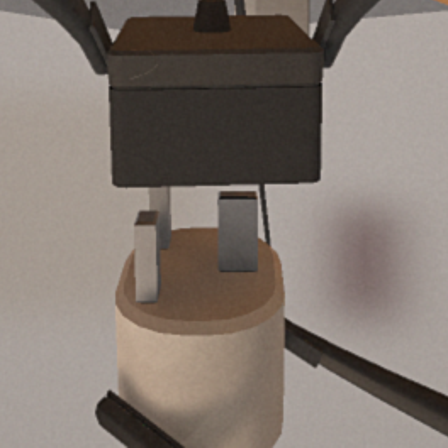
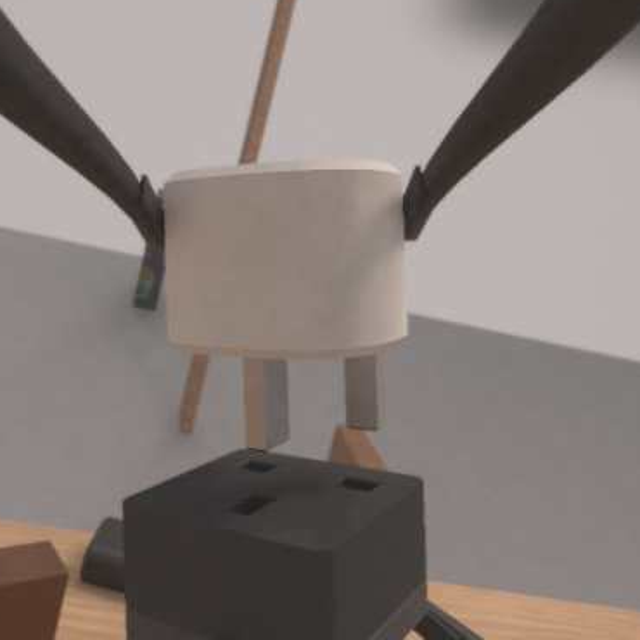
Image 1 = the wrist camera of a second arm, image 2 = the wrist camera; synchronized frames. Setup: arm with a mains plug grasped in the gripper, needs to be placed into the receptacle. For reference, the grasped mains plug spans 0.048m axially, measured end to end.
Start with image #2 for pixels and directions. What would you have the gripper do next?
Turn the mains plug 4 degrees clockwise, as seen from its back end. Move the mains plug 2.7 mm left and 1.4 mm closer to the camera. Then slide it straight in.
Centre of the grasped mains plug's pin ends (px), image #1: (200, 193)
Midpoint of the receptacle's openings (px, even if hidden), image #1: (213, 147)
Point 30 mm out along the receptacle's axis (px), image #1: (214, 284)
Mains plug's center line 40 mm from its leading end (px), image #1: (202, 371)
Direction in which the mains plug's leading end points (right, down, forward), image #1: [-0.01, -0.98, -0.18]
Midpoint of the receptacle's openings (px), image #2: (276, 489)
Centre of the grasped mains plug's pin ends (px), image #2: (289, 434)
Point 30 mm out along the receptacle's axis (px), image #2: (270, 320)
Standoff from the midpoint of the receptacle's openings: 9.3 mm
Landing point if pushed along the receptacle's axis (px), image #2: (290, 486)
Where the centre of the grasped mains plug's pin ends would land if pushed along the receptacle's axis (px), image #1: (199, 149)
